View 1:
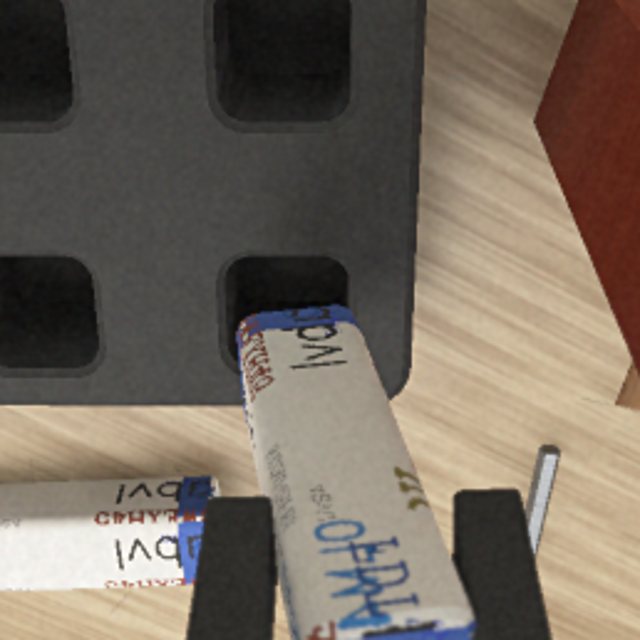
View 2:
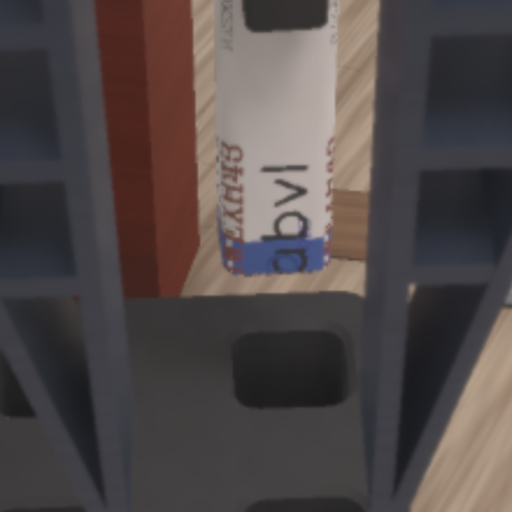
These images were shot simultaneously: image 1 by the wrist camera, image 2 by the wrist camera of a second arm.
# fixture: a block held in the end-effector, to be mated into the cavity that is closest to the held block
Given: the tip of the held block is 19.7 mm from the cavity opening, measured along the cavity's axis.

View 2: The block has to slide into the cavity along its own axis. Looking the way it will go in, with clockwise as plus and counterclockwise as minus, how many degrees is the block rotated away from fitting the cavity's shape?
-2.5°
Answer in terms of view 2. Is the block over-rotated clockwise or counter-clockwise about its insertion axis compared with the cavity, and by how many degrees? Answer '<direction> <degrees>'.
counter-clockwise 2.5
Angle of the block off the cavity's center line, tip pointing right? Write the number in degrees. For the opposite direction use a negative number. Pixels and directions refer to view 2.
0.3
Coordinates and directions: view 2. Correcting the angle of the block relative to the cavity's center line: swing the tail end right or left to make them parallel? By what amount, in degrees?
0.3 degrees right
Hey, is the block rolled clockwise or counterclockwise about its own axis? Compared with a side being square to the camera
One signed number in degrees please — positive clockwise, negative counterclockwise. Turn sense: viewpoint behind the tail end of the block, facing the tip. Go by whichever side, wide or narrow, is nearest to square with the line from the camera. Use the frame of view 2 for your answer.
-5.9
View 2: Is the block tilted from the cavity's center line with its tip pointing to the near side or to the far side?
near side
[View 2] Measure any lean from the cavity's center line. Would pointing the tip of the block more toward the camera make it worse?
Yes
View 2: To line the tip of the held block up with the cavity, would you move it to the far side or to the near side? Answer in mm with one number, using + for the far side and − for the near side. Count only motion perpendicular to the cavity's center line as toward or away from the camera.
-2.0
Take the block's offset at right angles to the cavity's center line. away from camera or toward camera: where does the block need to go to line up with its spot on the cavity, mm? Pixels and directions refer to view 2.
toward camera, 2.0 mm
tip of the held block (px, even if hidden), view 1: (298, 361)
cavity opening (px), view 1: (286, 316)
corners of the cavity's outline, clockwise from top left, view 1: (222, 258), (349, 258), (348, 372), (227, 371)
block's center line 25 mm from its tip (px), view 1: (326, 458)
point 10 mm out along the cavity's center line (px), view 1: (284, 347)
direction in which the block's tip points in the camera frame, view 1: [-0.13, -0.55, 0.82]
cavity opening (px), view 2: (290, 363)
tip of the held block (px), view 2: (273, 250)
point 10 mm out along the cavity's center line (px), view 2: (291, 312)
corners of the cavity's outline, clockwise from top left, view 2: (230, 327), (342, 323), (352, 400), (235, 404)
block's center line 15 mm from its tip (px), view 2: (273, 153)
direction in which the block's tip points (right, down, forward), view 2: [0.02, 0.73, 0.68]
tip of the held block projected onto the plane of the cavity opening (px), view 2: (272, 354)
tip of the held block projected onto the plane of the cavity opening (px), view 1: (301, 299)
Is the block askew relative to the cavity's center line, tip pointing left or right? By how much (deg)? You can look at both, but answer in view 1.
8.9 degrees left
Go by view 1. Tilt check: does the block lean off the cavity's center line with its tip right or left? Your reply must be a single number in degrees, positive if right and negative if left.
-8.9
